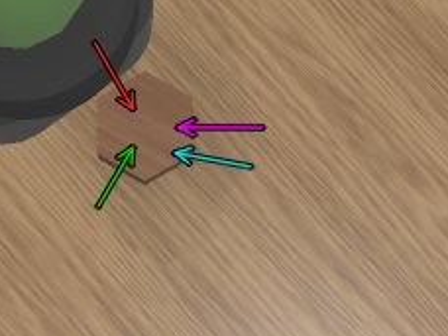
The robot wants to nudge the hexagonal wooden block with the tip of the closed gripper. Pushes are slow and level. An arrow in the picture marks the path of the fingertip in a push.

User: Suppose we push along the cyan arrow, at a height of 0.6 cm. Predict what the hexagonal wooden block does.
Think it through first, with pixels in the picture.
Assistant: The push goes from (250, 166) to (175, 152).
In the picture, it goes mostly left.
The center of mass is at (145, 129).
The push's line passes below the center of mass.
Pushing left, below the center of mass, turns it clockwise.
Answer: It slides, and turns clockwise by about 15° (seen from above).
